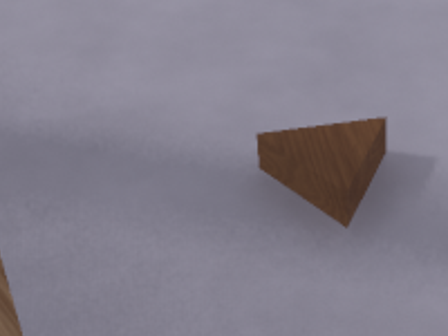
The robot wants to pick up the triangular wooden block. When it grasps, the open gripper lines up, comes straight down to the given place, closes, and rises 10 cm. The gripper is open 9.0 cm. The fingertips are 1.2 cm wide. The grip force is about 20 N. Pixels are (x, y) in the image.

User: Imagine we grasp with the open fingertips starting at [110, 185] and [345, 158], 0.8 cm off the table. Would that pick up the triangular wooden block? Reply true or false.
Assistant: false
